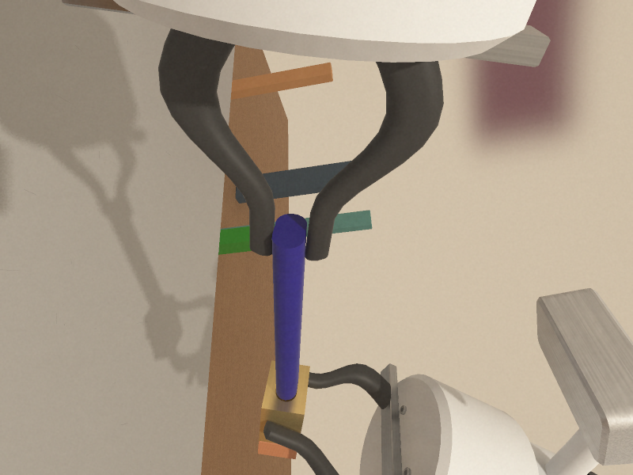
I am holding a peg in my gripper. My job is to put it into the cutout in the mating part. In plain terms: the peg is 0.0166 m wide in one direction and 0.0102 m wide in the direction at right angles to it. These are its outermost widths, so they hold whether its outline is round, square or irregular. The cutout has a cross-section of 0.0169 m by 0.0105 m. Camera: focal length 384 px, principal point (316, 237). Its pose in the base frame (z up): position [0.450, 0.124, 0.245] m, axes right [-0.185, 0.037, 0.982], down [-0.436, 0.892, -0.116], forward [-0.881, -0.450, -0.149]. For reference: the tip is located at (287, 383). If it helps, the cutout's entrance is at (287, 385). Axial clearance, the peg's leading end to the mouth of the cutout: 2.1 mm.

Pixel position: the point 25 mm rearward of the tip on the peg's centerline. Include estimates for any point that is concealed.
(287, 357)
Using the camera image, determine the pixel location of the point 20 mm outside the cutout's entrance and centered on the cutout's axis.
(290, 361)
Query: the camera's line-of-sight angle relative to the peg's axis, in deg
26
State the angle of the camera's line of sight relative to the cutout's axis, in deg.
33
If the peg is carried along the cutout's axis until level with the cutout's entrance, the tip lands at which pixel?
(287, 385)
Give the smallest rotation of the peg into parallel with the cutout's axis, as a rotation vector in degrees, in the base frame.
[0, -4, -7]
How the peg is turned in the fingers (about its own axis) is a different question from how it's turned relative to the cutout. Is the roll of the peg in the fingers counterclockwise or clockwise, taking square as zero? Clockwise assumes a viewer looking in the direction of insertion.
Clockwise
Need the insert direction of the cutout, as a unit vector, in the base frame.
[-0.84, 0.46, -0.30]
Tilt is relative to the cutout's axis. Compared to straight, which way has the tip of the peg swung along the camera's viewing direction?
Away from the camera
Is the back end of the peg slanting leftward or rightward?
It slants leftward.
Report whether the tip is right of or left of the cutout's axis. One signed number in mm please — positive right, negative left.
0.0
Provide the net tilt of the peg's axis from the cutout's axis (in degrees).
8
